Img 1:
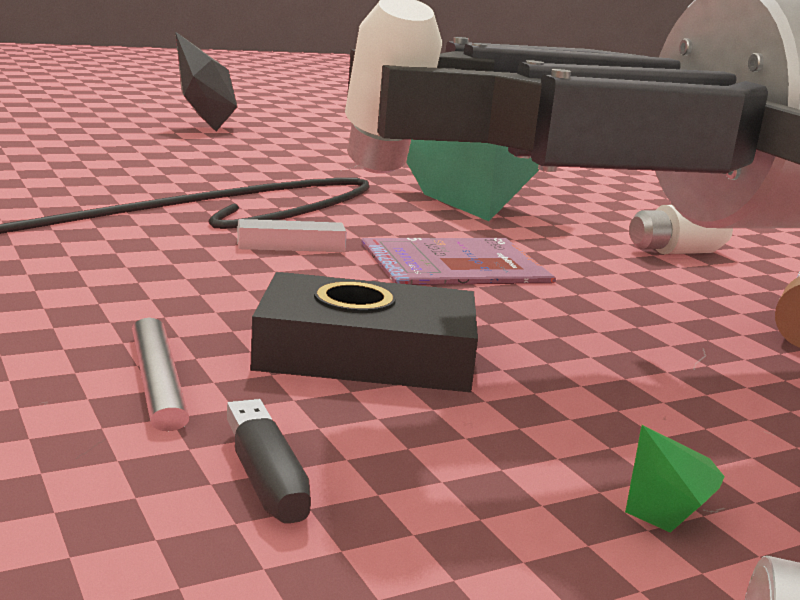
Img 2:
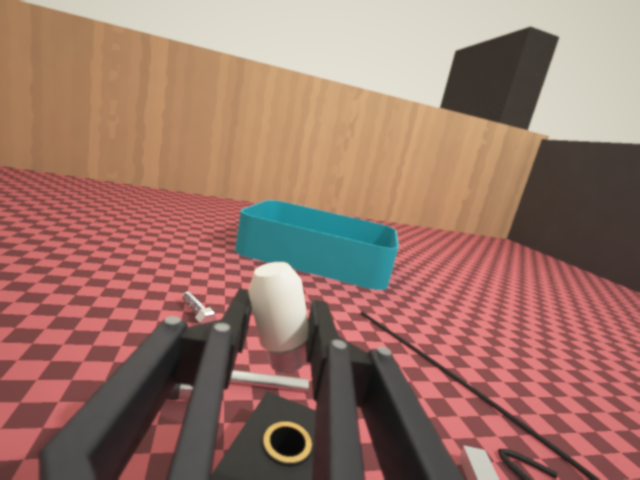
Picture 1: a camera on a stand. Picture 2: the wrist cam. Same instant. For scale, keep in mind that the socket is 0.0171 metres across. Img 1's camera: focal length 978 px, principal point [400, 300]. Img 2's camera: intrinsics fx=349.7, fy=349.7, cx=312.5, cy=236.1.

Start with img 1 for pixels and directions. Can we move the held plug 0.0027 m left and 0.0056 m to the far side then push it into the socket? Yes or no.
No. Tilt the held plug's tail end 6° left and 18° to the far side, pivoting on its tip. Then make that move, and slide it straight in.

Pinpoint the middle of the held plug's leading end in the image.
[375, 162]

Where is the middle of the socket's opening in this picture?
[355, 294]

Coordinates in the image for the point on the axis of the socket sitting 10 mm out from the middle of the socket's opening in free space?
[357, 262]

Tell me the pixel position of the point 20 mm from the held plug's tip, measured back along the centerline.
[388, 96]

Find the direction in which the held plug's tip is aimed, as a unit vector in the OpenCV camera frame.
[-0.19, 0.77, 0.61]

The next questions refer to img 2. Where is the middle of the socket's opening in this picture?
[287, 440]

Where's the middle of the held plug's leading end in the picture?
[290, 364]

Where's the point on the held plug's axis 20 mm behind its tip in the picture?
[282, 323]

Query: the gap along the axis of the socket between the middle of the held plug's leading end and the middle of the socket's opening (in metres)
0.0407

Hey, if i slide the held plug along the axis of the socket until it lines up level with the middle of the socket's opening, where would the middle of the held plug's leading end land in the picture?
[274, 441]

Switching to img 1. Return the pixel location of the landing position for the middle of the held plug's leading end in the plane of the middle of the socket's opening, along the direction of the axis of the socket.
[364, 302]
